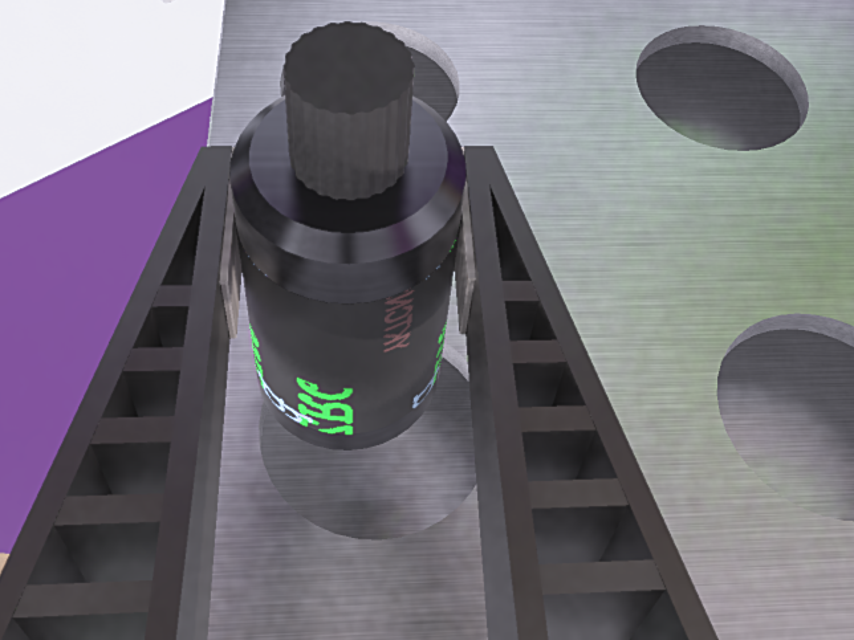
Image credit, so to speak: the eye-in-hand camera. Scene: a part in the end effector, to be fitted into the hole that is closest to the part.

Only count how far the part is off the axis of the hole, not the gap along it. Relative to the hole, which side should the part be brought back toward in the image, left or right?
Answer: Right

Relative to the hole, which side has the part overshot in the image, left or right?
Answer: Left

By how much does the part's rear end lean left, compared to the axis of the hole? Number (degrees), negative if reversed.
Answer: 0.0

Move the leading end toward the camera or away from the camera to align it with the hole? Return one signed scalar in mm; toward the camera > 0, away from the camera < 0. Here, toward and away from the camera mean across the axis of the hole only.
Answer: 6

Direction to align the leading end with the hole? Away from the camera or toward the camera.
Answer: toward

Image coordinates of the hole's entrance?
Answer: (376, 422)

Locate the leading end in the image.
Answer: (349, 371)

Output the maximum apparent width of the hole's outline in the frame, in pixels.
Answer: 233 px

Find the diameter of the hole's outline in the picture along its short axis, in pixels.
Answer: 217 px

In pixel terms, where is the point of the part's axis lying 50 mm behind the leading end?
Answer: (349, 112)

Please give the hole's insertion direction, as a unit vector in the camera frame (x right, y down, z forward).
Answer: [-0.07, 0.66, 0.75]

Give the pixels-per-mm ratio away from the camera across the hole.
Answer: 7.3

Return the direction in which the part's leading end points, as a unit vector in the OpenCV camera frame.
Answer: [-0.07, 0.66, 0.75]

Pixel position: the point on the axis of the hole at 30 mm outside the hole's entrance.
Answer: (382, 297)

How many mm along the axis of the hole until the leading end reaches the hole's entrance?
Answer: 3 mm

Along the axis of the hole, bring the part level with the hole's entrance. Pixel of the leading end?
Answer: (349, 382)

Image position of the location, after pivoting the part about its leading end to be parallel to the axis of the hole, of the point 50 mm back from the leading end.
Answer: (349, 112)

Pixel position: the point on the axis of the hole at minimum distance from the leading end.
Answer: (377, 411)
